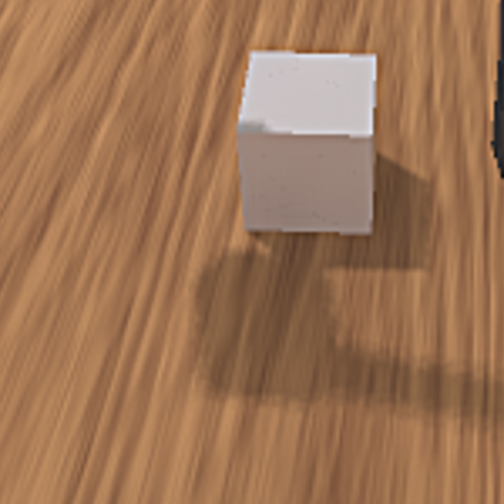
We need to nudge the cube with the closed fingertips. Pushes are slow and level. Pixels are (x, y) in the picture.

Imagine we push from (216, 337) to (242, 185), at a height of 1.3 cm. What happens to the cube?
It slides, and turns clockwise by about 20° (seen from above).
